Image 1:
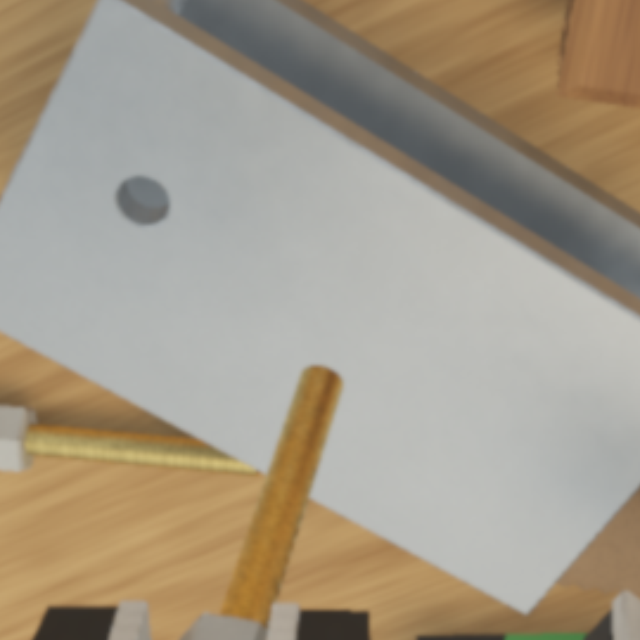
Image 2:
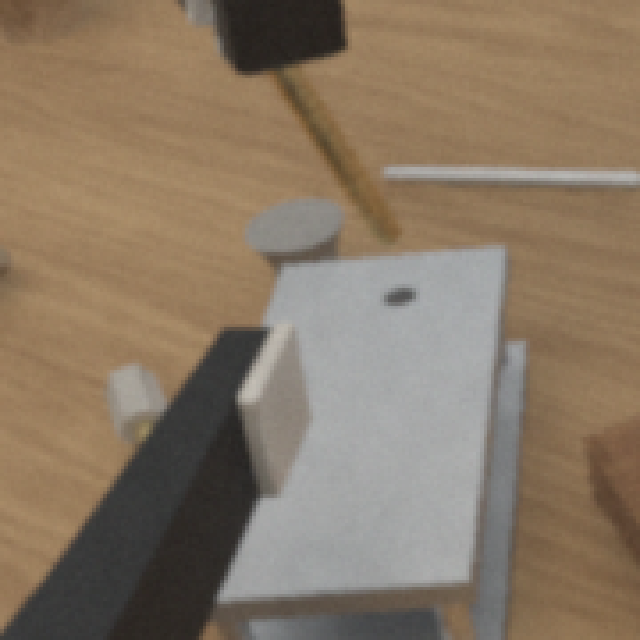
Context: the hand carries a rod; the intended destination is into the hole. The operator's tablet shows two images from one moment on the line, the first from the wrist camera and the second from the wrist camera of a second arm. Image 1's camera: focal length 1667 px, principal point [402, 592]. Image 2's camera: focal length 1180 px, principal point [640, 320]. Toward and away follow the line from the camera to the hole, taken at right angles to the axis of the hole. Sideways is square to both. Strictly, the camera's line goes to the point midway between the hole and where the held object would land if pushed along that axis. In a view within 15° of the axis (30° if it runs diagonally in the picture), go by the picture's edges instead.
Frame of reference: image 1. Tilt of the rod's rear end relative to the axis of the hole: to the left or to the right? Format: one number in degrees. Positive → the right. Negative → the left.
-2
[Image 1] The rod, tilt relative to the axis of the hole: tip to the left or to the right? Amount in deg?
Right, 2°
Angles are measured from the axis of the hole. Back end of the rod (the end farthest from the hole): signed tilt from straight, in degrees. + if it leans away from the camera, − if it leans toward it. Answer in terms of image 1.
16°
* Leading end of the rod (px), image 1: [323, 375]
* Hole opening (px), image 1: [143, 202]
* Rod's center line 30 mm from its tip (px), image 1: [248, 606]
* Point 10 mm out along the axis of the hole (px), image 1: [124, 241]
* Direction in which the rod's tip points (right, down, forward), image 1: [0.20, -0.78, 0.59]
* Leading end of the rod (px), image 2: [392, 240]
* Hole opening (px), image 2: [400, 296]
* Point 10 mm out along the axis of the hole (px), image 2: [388, 252]
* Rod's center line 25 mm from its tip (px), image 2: [309, 109]
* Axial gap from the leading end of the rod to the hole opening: 27.4 mm
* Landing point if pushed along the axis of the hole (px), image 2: [426, 372]
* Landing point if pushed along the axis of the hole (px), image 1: [351, 253]
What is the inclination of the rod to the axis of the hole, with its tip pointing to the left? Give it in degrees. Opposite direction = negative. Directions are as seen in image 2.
-16
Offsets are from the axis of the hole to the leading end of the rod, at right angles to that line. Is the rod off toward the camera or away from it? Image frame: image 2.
toward
